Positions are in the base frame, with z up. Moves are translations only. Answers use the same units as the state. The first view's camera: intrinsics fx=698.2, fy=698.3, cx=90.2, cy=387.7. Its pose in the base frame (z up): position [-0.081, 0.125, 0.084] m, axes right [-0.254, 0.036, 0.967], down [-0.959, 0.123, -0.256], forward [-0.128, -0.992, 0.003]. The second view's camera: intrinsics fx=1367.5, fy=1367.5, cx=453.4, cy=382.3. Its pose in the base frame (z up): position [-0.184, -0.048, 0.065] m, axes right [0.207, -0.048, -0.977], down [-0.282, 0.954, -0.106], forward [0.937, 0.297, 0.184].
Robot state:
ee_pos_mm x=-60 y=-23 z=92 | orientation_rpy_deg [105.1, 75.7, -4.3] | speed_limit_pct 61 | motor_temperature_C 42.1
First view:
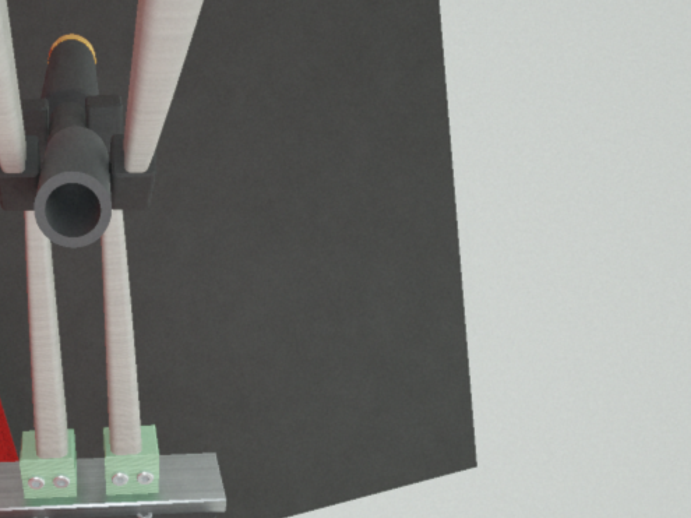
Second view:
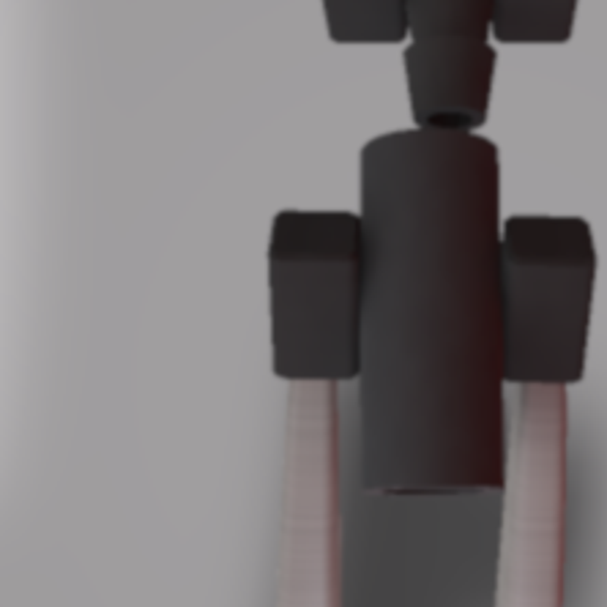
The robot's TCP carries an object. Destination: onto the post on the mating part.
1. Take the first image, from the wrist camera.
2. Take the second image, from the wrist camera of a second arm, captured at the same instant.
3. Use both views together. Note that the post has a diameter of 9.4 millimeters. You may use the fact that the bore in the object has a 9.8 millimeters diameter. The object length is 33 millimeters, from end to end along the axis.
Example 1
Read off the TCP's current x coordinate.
-60
